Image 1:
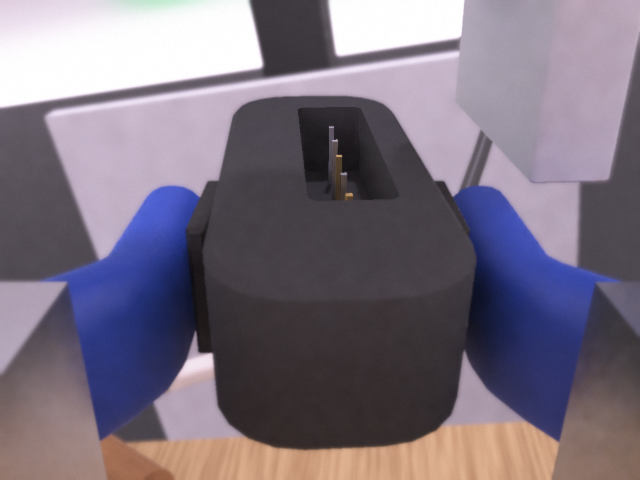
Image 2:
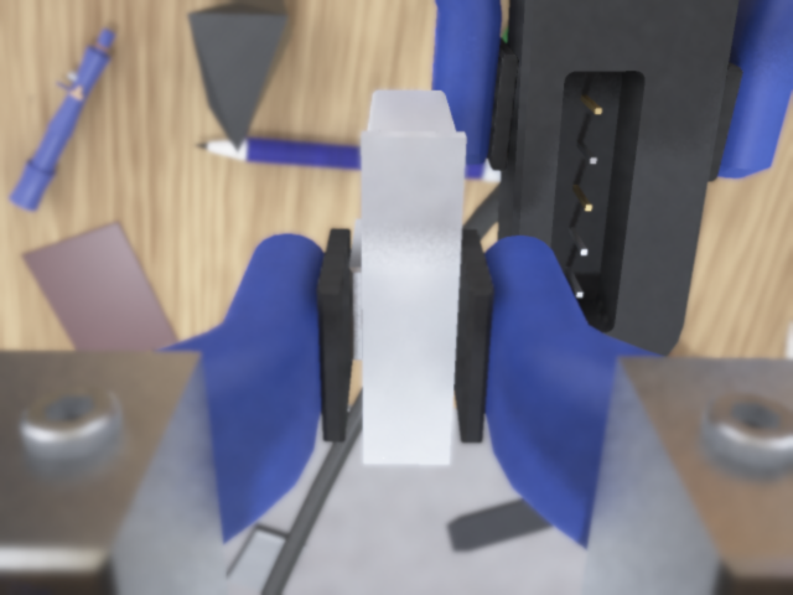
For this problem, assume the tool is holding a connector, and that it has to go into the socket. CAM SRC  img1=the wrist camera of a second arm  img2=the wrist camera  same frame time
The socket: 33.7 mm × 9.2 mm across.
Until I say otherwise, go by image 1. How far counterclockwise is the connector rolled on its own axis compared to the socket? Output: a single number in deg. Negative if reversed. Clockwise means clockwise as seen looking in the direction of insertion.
-1

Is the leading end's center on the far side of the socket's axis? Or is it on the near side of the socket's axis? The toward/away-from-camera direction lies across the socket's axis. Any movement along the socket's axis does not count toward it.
Far side

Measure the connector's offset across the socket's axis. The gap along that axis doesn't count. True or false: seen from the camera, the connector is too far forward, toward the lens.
False
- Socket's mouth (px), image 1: (339, 144)
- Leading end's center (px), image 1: (517, 134)
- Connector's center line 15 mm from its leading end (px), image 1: (534, 9)
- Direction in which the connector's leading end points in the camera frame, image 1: [0.01, 0.90, 0.45]
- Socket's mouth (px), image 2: (591, 211)
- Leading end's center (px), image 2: (406, 224)
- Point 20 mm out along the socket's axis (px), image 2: (634, 277)
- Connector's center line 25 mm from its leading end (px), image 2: (409, 316)
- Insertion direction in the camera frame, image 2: [0.02, -0.42, 0.91]
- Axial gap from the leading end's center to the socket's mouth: 0.3 mm
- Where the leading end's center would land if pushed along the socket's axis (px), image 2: (406, 223)
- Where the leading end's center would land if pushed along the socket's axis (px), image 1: (517, 137)

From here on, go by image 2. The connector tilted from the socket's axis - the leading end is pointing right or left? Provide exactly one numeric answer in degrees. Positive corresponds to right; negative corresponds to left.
-1
